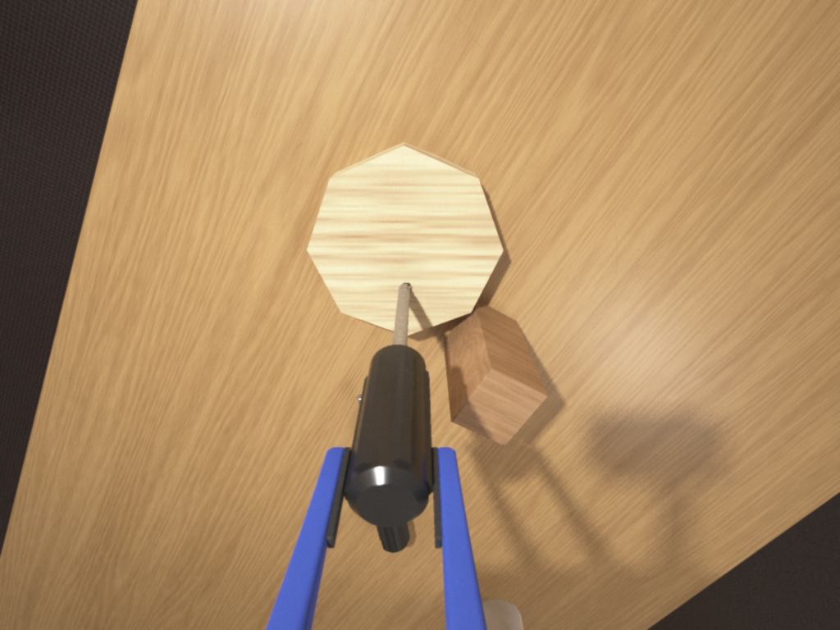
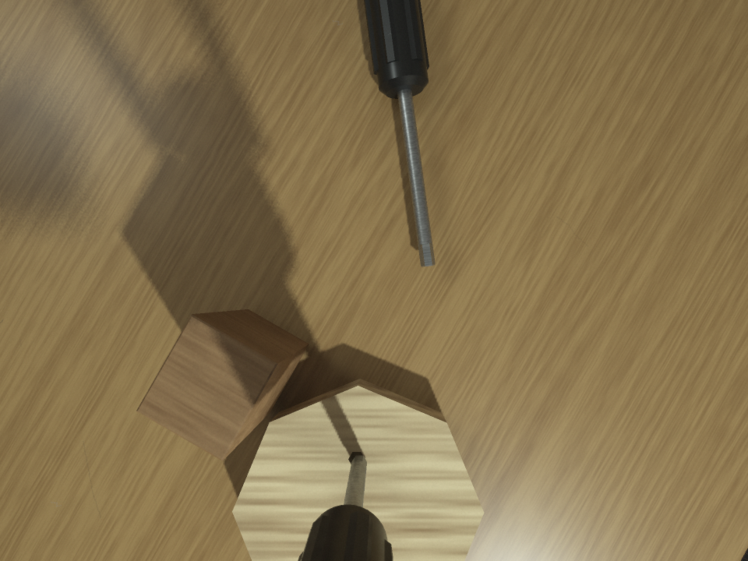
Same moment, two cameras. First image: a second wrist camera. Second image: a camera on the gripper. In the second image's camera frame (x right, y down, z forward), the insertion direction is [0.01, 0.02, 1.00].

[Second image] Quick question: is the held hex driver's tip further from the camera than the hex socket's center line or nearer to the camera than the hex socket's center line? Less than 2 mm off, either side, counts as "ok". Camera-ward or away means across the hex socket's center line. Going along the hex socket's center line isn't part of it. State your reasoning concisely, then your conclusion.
The second image: leading end at (359, 461), hex socket at (356, 459)
The first image: leading end at (404, 288), hex socket at (406, 287)
Let g be the gap along the axis, d the offset away from the second image's camera, and s the offset to the right in the second image
s ≈ 1.3 mm
In the second image it looks 0.8 mm out along the axis: 0.27 g + 0.96 d - 0.01 s = 0.8
In the first image it looks 0.1 mm out along the axis: 0.4 g - 0.92 d - 0.07 s = 0.1
Solving: g = 1.5 mm, d = 0.4 mm
Answer: ok
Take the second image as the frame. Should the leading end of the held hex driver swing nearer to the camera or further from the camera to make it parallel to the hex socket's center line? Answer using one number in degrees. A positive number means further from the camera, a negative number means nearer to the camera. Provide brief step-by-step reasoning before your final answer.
Leading end at (359, 461)
50 mm back along its center line: (353, 503)
If it were straight, that would be at (353, 503)
The difference has a component of 0.0 px nearer to the camera
At about 2.95 px/mm, that's 0.0 / 2.95 = 0.0 mm
Its rear end leans asin(0.0 / 50) = 0° that way
Answer: 0
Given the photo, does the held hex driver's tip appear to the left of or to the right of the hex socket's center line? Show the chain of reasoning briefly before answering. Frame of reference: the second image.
Leading end at (359, 461), hex socket at (356, 459)
Gap along the axis ≈ 1.6 mm
Pushed straight in, it lands at (359, 460)
Its miss has a component of 3.0 px to the right
Scale that way ≈ 2.32 px/mm
Offset = 3.0 / 2.32 = 1.3 mm
Answer: Right
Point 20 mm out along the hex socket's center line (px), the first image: (405, 302)
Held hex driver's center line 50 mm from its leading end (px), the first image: (401, 329)
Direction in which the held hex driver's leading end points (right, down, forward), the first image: [0.00, -0.45, 0.89]
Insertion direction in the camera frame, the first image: [0.00, -0.45, 0.89]
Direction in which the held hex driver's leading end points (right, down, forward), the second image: [0.01, 0.02, 1.00]
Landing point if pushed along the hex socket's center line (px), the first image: (404, 286)
